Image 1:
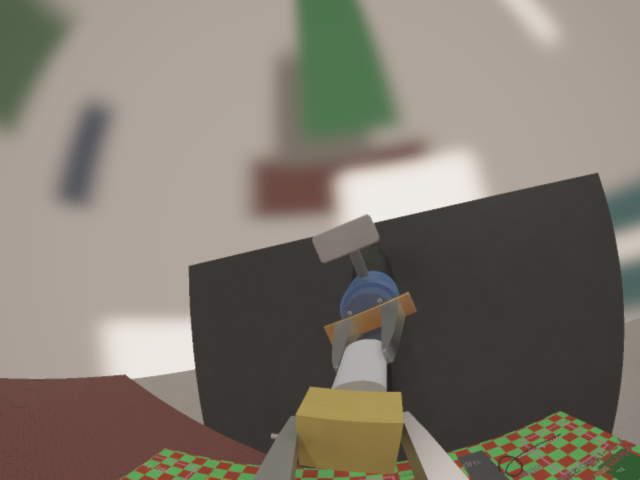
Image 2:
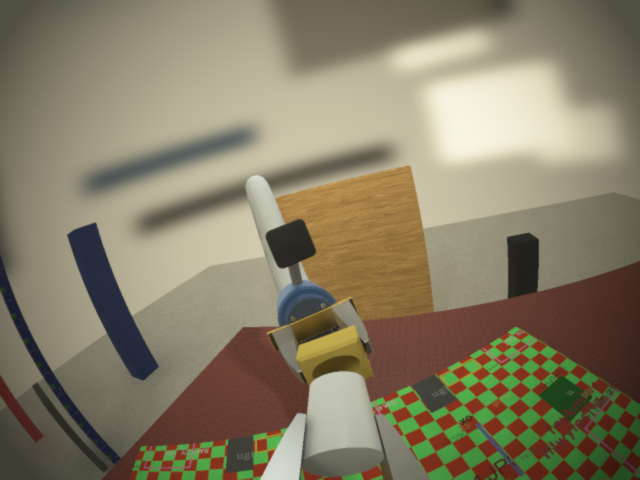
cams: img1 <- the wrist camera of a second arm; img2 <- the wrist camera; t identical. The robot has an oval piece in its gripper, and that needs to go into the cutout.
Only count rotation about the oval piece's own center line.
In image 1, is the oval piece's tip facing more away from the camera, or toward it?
toward
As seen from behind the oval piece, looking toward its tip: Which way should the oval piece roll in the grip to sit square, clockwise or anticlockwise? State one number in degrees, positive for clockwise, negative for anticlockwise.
13
